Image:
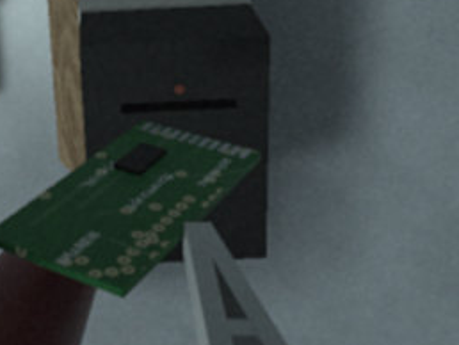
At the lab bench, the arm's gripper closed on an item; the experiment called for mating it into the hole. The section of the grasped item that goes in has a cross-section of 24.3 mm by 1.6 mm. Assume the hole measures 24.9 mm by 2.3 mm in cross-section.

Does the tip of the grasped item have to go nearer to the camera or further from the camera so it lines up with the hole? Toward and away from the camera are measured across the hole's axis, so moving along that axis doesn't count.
Further

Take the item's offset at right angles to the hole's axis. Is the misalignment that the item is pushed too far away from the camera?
No

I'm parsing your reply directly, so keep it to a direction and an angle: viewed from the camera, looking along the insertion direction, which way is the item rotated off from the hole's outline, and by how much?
clockwise 3.1°

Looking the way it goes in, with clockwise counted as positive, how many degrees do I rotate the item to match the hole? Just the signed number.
-3.1

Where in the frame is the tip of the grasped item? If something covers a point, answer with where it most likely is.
(200, 139)

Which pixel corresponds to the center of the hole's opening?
(179, 105)

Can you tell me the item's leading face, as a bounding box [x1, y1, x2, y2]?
[143, 120, 261, 159]

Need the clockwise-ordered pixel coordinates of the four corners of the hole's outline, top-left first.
(121, 103), (238, 98), (238, 108), (121, 113)

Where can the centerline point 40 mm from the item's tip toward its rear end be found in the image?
(78, 240)

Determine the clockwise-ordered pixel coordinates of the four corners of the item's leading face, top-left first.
(143, 120), (261, 151), (261, 159), (143, 127)

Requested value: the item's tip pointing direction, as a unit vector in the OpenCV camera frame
[0.55, -0.29, 0.78]

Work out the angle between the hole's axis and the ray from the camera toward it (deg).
23.9 deg

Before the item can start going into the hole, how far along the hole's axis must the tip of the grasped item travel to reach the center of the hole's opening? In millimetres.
23.8 mm

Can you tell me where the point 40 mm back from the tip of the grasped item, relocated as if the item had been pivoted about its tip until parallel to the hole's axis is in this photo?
(234, 261)

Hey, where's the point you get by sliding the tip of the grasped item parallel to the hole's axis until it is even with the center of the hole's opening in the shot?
(186, 90)
